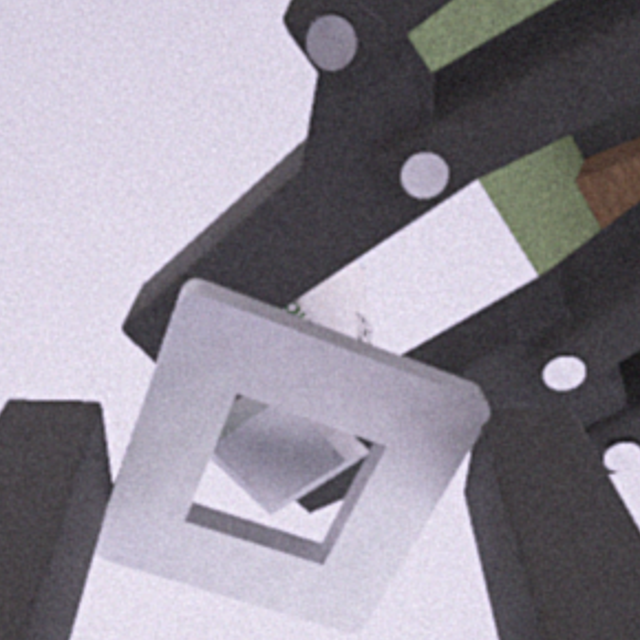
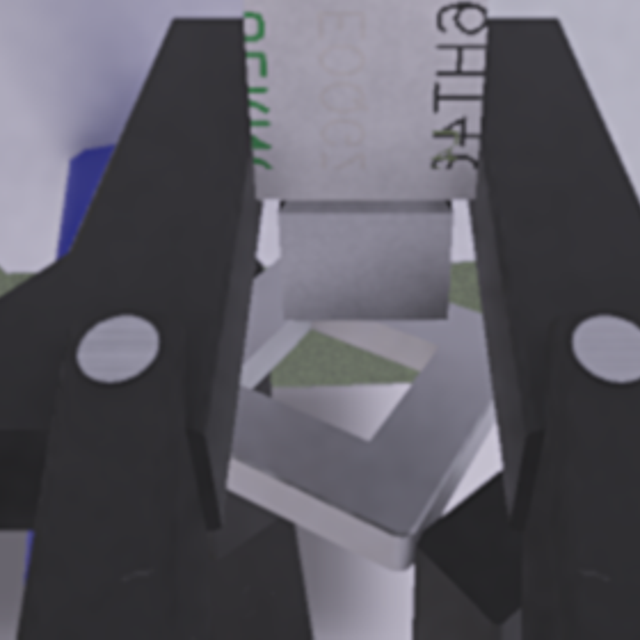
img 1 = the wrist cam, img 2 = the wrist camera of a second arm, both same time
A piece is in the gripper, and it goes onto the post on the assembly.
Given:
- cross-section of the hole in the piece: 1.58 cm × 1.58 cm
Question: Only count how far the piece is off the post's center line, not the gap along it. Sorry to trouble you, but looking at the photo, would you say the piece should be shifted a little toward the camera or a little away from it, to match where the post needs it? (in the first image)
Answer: away

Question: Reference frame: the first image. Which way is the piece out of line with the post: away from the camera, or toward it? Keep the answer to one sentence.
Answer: It is out of line toward the camera.

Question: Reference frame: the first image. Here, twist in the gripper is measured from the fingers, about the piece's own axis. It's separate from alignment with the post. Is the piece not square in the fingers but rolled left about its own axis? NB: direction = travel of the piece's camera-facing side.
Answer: no

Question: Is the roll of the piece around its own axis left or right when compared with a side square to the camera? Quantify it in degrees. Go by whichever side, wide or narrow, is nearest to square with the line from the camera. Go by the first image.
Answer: 23.6° right

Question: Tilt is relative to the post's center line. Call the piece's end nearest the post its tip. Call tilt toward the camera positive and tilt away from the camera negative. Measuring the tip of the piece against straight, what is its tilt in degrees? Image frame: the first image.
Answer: -5.3°

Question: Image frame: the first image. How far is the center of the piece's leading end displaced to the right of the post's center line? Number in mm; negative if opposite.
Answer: +0.5

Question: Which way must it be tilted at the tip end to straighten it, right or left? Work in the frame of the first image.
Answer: right

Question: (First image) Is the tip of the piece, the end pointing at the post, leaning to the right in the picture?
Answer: No

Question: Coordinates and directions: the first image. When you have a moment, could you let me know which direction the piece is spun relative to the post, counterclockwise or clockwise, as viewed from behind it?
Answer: Counterclockwise

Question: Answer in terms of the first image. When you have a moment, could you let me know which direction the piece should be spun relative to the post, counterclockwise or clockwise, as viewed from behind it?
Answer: Clockwise
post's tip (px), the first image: (278, 454)
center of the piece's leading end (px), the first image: (282, 463)
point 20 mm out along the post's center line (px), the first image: (273, 573)
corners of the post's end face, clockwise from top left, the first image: (208, 448), (284, 395), (346, 460), (272, 508)
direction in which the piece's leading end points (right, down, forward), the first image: [-0.02, -0.55, 0.83]
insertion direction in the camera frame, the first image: [0.01, -0.63, 0.78]
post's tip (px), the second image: (365, 283)
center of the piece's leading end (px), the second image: (337, 362)
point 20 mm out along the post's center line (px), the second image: (365, 423)
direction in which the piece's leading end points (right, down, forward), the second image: [0.05, -0.92, -0.39]
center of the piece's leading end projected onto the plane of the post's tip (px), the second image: (336, 303)
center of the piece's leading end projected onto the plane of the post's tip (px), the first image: (283, 423)

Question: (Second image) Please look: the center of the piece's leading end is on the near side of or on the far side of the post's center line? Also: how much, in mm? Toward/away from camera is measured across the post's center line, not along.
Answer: 3.1 mm to the near side

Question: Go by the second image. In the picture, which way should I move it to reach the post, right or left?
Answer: right

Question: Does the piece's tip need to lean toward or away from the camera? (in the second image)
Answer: It needs to lean toward the camera.

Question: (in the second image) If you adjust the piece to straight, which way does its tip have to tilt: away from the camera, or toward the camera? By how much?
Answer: Toward the camera, 4.8 degrees
